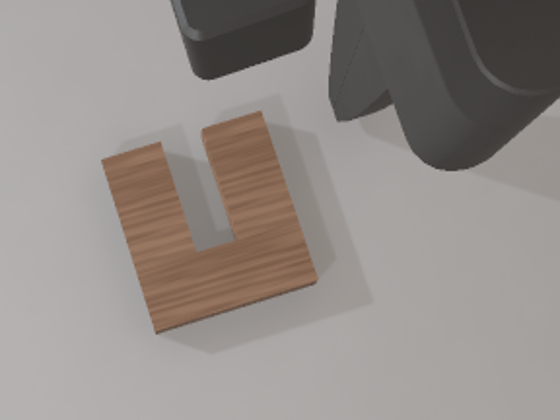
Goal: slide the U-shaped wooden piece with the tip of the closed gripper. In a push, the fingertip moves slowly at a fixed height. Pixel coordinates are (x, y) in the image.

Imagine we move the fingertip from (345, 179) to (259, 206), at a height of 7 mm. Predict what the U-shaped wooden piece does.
It slides along with almost no turn.
